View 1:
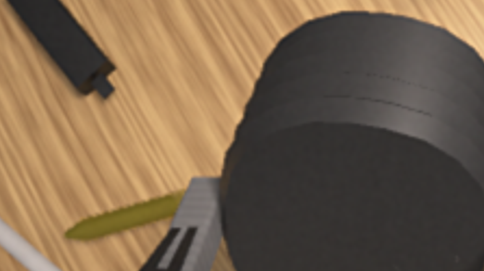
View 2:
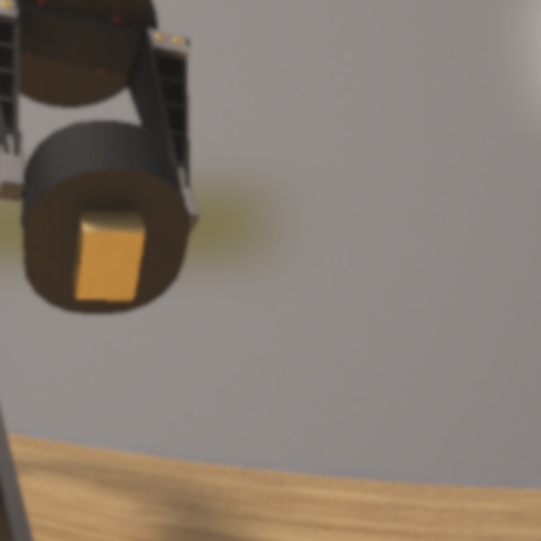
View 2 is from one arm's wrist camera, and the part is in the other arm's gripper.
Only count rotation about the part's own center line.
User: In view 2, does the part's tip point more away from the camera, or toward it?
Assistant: Toward

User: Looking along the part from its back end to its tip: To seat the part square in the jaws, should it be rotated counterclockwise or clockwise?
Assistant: Counterclockwise

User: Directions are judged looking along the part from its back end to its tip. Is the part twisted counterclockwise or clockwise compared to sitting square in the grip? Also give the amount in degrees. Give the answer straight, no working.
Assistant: Clockwise, 11.7°

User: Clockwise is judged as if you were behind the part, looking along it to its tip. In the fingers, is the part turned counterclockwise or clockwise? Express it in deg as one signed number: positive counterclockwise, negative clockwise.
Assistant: -11.7
